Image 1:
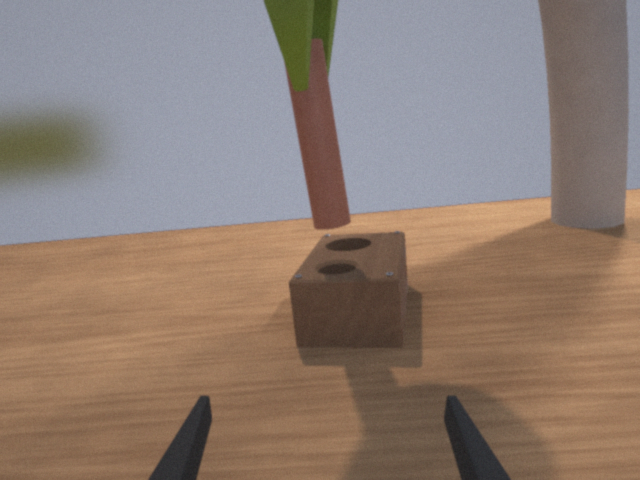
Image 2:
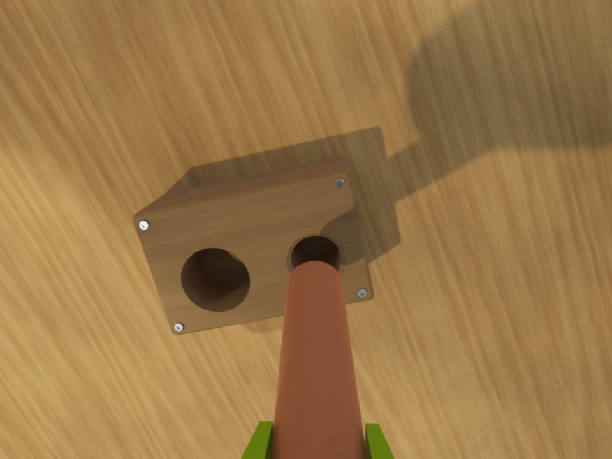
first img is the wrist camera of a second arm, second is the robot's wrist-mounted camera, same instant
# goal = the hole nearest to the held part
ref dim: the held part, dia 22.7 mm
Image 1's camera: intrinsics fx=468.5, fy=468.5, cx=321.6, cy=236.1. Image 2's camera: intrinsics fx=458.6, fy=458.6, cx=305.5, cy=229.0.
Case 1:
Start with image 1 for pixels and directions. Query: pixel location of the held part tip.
[332, 224]
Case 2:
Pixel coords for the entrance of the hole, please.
[336, 266]
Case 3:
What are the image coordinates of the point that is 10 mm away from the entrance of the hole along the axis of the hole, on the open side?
[335, 251]
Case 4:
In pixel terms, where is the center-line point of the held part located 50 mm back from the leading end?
[318, 141]
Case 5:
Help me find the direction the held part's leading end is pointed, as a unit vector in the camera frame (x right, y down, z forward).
[0.17, 0.95, 0.26]
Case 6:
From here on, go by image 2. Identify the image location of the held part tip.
[314, 286]
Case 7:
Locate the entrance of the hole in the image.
[316, 261]
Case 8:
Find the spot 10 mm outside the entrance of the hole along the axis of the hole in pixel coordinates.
[315, 269]
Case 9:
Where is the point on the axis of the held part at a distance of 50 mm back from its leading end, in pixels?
[316, 363]
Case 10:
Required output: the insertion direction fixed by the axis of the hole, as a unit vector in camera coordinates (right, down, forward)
[0.04, -0.30, 0.95]
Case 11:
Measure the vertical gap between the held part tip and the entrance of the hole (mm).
27 mm
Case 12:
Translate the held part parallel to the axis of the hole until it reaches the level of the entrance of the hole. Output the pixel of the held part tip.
[316, 261]
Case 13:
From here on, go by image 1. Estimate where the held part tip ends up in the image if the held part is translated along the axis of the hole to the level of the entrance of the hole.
[336, 266]
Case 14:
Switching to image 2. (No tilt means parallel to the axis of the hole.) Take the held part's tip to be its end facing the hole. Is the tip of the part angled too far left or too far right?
Too far left
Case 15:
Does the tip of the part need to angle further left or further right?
Further right
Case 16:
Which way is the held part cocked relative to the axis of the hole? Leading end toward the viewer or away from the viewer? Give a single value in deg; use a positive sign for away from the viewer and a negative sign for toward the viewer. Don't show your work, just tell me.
-4
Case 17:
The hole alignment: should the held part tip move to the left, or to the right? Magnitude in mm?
0 mm
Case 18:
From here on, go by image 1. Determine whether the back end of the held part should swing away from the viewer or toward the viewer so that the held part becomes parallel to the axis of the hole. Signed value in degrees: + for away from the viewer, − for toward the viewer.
0
